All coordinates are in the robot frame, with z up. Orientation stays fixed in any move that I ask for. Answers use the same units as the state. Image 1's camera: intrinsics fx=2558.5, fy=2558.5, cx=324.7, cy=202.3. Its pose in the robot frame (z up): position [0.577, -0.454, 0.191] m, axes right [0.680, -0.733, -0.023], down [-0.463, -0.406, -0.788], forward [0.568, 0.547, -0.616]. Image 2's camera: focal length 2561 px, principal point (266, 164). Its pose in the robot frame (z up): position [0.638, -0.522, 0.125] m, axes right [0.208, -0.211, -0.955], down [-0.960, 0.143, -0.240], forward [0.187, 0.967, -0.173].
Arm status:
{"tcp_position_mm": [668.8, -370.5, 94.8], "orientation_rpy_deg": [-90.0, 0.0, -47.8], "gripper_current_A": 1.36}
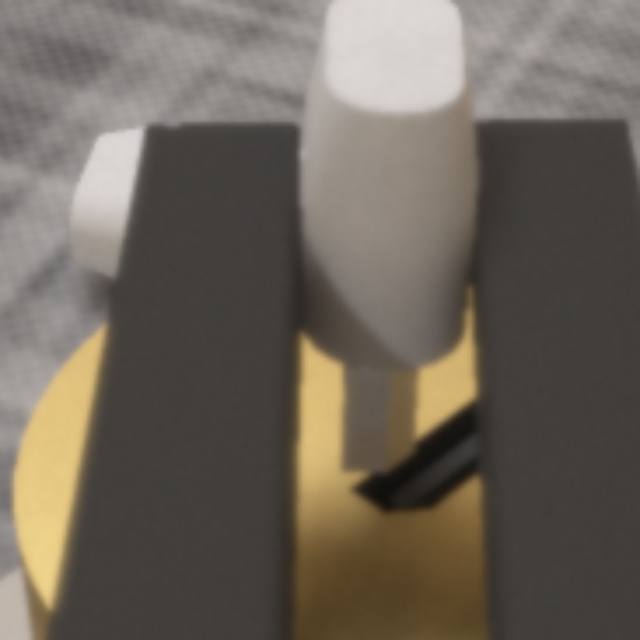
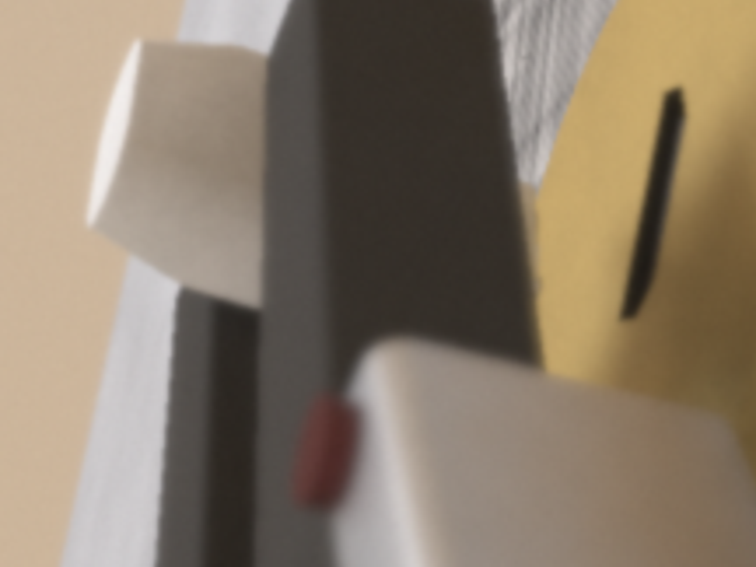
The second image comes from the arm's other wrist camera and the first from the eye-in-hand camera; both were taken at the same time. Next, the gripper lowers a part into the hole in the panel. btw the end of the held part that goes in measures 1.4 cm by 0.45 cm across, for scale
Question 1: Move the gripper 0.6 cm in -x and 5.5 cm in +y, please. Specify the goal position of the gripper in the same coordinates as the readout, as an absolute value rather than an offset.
[662.8, -315.5, 94.8]
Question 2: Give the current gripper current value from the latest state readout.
1.36 A
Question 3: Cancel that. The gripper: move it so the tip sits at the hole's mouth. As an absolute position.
[674.1, -372.5, 88.0]
